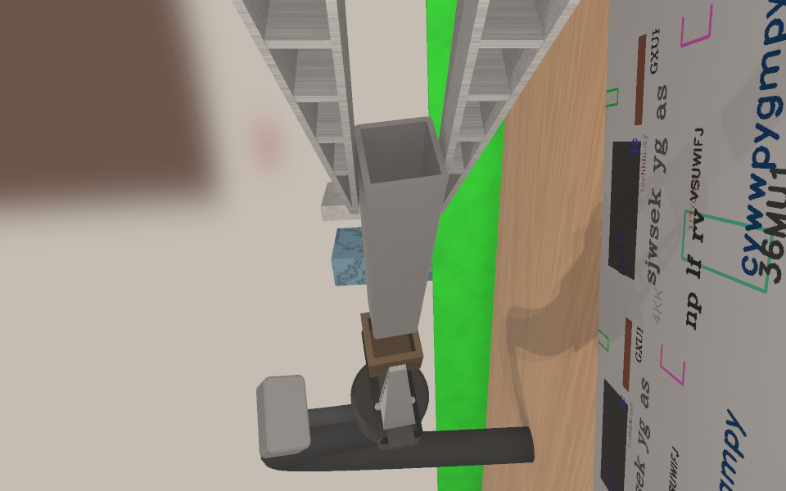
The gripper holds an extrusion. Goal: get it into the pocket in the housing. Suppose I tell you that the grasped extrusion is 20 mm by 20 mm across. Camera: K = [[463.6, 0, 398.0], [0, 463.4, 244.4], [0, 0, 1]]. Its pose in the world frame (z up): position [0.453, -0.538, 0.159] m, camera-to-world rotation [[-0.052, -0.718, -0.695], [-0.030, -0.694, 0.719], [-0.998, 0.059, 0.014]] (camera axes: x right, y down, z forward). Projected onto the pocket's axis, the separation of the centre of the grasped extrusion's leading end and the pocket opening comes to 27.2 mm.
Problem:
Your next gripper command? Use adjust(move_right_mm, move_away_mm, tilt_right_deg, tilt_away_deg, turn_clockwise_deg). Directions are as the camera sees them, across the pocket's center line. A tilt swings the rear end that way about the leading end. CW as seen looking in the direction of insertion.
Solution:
adjust(-0.1, -0.5, 0, 0, 0)

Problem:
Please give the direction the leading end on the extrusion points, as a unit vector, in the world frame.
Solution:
[-0.95, 0.30, 0.07]

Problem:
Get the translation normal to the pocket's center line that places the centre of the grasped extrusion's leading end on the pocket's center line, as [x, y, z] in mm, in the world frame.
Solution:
[-0.1, -0.4, 0.2]

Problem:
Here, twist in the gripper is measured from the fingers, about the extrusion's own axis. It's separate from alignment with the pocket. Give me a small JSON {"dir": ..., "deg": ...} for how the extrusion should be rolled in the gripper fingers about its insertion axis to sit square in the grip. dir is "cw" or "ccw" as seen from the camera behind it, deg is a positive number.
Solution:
{"dir": "cw", "deg": 9}

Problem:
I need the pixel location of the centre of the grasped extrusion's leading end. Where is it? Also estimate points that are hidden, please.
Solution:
(392, 314)

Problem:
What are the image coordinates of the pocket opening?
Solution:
(391, 334)

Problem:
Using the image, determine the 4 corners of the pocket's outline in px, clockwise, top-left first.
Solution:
(367, 318), (407, 311), (415, 350), (374, 358)

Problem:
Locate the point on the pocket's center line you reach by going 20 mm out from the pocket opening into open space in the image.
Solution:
(391, 321)

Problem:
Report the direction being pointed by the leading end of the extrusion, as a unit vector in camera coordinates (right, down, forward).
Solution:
[-0.03, 0.48, 0.88]

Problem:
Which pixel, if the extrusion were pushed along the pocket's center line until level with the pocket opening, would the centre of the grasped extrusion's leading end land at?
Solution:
(391, 333)

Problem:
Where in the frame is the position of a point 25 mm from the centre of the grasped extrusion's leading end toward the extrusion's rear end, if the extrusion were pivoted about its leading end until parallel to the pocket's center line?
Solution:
(393, 293)

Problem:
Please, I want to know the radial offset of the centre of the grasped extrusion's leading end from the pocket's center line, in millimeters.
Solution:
0.5
